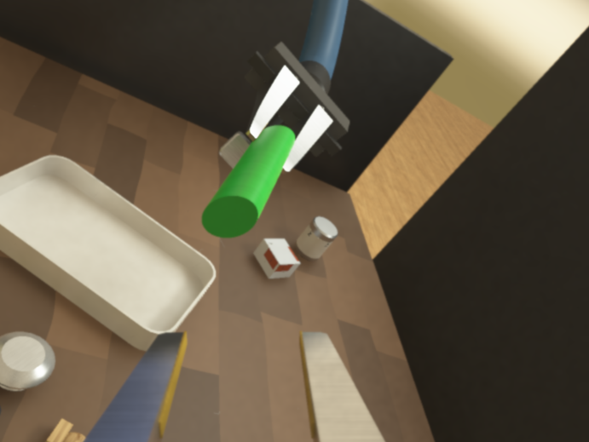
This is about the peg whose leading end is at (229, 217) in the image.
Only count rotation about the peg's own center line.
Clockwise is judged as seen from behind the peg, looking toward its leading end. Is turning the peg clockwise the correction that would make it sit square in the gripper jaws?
Yes
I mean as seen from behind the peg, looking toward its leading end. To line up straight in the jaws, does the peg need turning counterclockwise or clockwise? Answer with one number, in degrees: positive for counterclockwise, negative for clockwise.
-17
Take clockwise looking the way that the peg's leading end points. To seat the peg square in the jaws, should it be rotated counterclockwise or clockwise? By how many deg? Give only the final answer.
Clockwise, 17 degrees
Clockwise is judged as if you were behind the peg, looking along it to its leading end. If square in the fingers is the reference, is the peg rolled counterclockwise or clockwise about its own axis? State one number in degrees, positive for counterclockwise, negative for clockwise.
17
